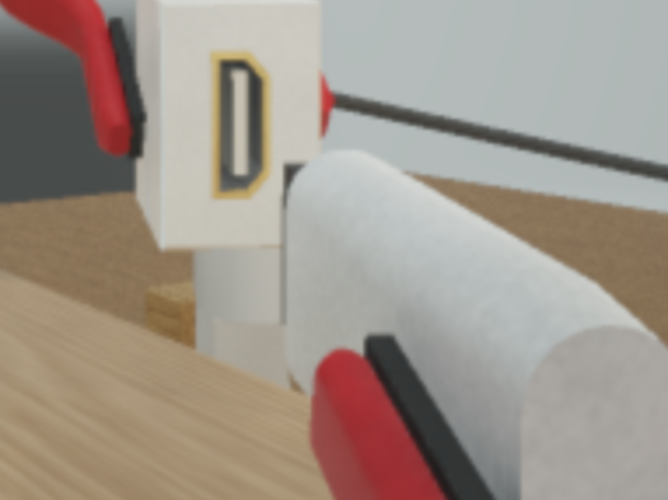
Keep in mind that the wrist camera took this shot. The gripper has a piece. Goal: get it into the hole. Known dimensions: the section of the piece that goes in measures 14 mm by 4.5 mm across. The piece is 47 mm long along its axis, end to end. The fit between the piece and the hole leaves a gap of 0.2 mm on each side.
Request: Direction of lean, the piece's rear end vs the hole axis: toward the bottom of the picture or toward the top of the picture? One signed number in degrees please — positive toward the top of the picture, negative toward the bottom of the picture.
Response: -1

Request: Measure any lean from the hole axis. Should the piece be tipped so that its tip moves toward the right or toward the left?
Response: Its tip should move toward the right.

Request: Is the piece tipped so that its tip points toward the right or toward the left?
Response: Its tip points toward the left.

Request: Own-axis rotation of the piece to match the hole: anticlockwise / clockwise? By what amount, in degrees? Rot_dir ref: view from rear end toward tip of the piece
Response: Anticlockwise, 1°

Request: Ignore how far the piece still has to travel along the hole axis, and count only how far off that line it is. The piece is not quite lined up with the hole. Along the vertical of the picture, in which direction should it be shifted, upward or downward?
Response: Upward
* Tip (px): (305, 240)
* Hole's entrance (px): (241, 125)
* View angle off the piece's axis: 24°
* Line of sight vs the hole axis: 15°
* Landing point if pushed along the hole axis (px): (251, 181)
